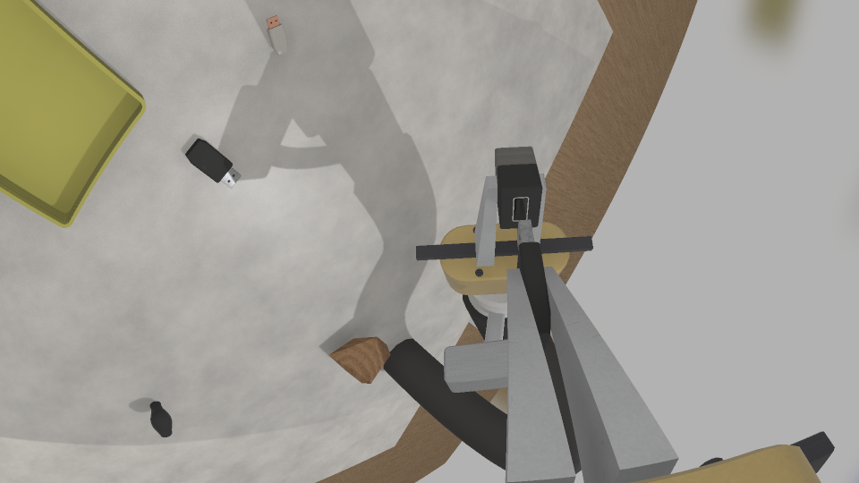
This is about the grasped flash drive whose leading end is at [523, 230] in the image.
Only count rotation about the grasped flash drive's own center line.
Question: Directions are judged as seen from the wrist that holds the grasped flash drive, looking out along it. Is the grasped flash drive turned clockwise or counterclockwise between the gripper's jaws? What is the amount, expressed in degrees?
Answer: 0°
